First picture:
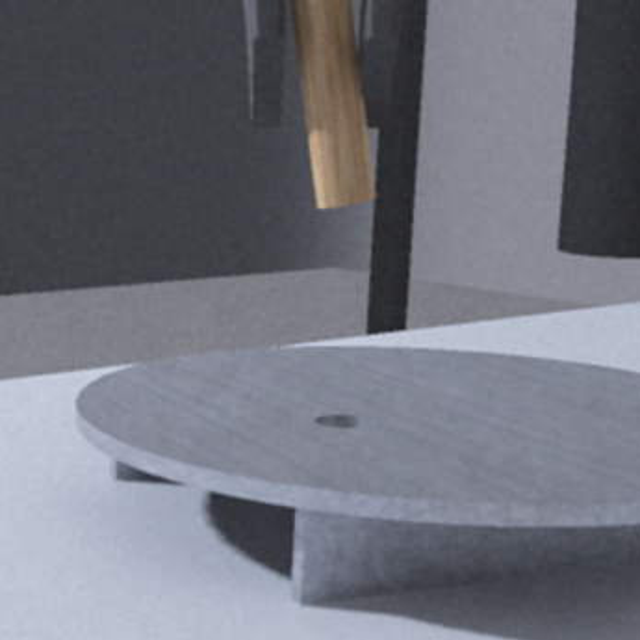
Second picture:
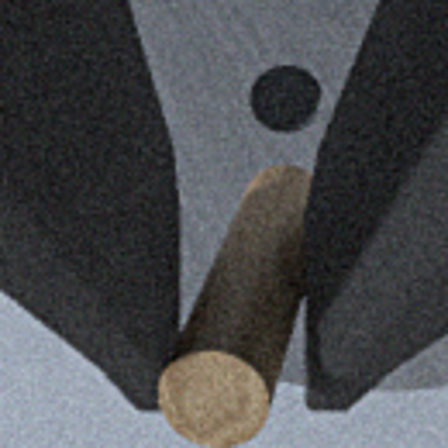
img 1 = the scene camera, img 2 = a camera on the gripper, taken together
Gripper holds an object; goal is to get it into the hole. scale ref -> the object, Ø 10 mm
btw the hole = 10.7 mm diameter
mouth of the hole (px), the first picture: [344, 421]
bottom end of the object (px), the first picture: [346, 203]
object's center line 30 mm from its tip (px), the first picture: [323, 27]
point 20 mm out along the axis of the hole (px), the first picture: [350, 312]
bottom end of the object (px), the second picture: [286, 203]
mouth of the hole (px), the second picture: [286, 99]
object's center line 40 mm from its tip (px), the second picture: [225, 367]
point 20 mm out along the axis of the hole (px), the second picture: [293, 145]
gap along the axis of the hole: 0.0392 m
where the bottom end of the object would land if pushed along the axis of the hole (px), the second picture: [274, 102]
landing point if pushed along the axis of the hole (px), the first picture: [334, 421]
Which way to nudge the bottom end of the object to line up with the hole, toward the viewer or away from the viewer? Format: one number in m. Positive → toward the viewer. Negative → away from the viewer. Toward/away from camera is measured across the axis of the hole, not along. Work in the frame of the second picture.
0.0002
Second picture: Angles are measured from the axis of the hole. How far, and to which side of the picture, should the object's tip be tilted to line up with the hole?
10° to the left
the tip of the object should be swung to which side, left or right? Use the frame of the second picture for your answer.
left
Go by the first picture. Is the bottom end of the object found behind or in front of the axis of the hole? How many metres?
in front, 0.0006 m
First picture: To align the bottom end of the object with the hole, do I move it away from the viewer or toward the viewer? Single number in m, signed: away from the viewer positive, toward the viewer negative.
0.0006
